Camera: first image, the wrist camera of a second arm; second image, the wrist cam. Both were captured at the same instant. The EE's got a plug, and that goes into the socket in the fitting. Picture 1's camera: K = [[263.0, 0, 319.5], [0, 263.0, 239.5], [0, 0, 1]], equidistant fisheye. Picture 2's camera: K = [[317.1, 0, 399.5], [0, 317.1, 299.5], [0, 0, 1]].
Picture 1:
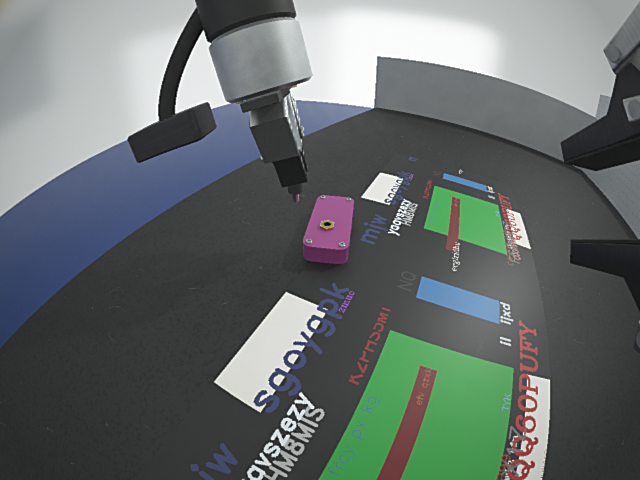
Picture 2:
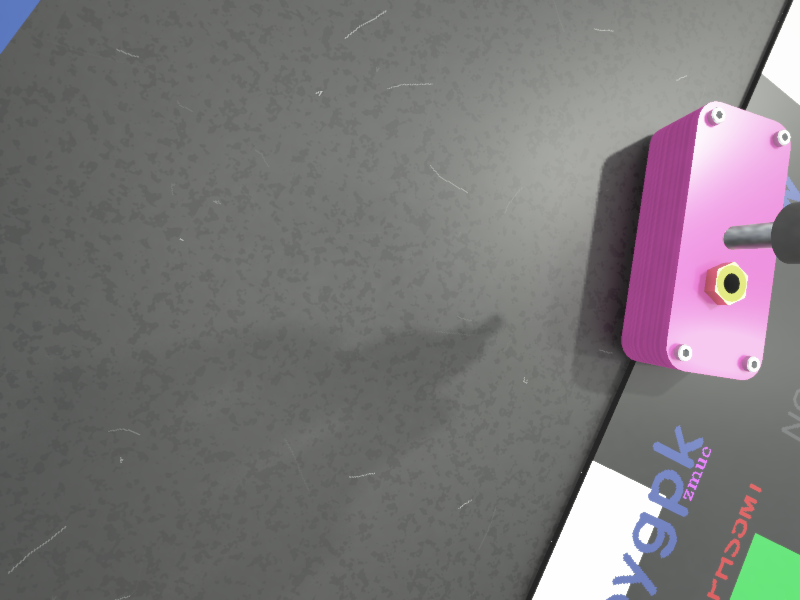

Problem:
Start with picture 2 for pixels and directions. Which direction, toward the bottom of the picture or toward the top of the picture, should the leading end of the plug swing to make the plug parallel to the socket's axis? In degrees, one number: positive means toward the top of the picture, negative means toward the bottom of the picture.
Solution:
-5.7
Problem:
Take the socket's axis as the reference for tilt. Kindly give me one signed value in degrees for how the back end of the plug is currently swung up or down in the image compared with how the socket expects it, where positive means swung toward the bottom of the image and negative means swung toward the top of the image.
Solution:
+5.7°
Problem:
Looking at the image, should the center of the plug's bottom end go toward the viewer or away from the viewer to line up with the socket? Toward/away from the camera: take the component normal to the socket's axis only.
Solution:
Away
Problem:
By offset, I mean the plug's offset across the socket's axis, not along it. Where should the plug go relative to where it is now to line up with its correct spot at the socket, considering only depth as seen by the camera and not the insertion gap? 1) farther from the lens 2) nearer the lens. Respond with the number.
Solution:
1
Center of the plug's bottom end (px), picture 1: (295, 201)
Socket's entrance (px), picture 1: (327, 224)
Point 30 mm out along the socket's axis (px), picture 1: (327, 193)
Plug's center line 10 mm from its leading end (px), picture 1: (295, 191)
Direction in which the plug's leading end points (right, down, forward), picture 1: [-0.01, 0.72, 0.70]
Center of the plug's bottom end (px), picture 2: (728, 238)
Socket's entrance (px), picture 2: (731, 283)
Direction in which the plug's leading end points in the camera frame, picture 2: [-0.19, -0.10, 0.98]
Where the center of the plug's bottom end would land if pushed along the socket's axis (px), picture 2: (657, 249)
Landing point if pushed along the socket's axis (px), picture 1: (296, 218)
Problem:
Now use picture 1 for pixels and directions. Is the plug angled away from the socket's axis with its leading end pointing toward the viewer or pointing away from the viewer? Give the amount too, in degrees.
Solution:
Away, 5.7°
